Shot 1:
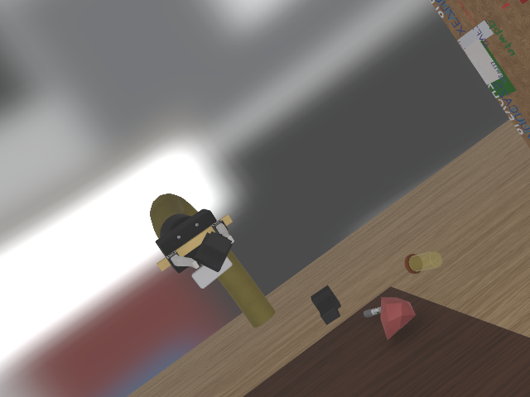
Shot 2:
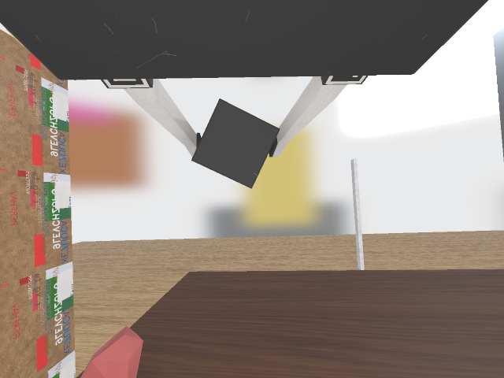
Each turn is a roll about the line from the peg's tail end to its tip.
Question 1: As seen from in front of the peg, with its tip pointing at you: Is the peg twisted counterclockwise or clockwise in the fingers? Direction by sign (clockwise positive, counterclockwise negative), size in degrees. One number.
-27.9

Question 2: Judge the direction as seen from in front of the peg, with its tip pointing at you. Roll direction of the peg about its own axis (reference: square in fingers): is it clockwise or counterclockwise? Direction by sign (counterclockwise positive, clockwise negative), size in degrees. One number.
27.9

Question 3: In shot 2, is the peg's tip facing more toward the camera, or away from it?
Away

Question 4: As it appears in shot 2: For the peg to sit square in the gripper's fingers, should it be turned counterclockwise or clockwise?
Counterclockwise
